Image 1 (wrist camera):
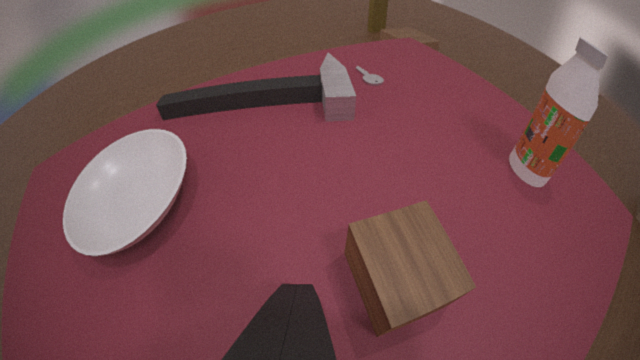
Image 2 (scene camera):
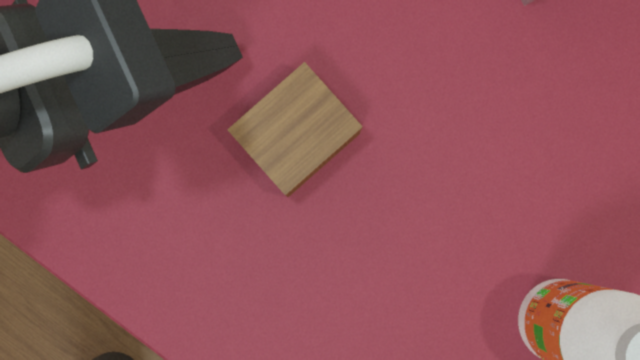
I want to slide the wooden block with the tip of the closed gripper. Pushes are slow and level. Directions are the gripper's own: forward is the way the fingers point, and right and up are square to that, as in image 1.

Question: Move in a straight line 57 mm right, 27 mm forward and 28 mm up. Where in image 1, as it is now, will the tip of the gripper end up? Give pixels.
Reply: (394, 233)

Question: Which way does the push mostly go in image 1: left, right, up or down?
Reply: right

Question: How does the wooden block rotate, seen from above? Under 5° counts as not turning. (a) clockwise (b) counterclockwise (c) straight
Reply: a
